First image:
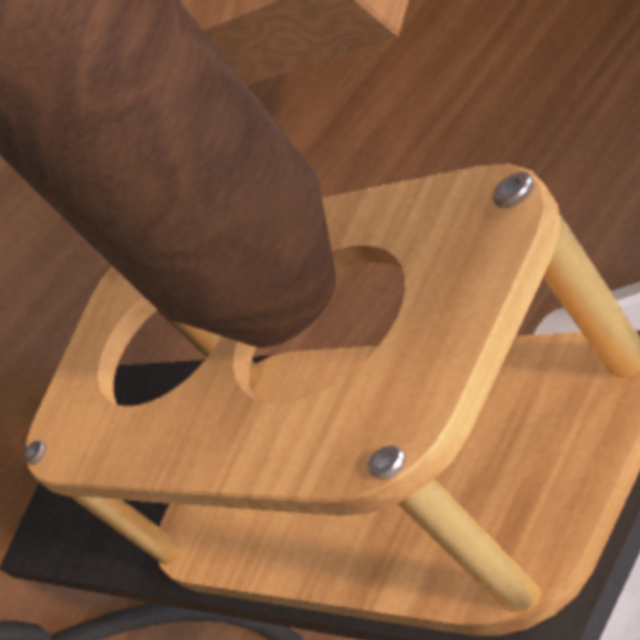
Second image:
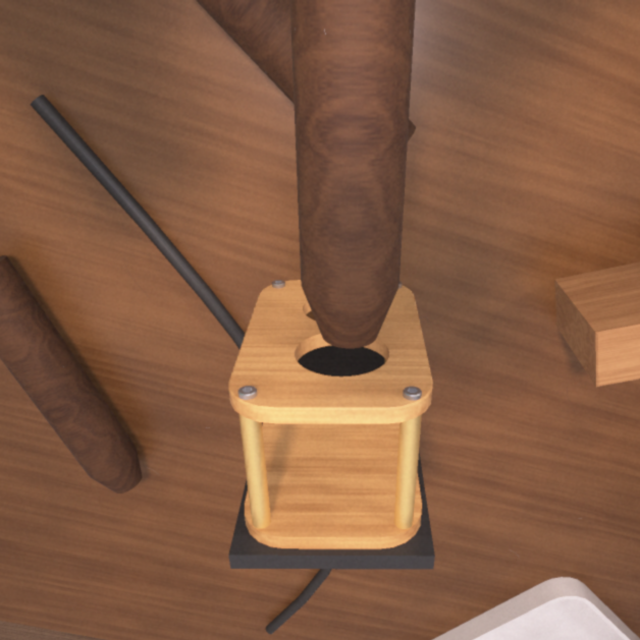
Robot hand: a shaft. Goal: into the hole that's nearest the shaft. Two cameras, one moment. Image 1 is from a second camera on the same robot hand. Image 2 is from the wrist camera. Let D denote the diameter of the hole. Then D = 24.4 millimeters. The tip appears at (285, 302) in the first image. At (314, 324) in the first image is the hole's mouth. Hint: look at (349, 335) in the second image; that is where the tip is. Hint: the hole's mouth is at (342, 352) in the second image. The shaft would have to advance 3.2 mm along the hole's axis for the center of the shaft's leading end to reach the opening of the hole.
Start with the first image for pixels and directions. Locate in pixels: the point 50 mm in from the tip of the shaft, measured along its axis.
(66, 59)

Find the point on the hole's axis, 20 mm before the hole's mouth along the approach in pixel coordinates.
(235, 241)

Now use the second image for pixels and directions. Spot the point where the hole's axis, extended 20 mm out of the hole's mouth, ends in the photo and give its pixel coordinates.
(341, 278)

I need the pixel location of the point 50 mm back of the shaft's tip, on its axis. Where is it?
(351, 127)

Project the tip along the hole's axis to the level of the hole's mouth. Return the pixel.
(349, 345)

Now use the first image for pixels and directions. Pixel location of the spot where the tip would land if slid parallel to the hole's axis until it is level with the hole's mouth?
(297, 314)

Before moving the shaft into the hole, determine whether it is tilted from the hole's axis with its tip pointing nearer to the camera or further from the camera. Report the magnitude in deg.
0°

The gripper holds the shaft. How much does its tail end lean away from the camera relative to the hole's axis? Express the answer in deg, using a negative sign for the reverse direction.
0

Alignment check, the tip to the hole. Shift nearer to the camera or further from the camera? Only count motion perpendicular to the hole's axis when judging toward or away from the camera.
nearer

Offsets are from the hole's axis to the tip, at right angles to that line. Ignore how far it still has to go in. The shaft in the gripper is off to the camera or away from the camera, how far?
Away from the camera, 4.1 mm.
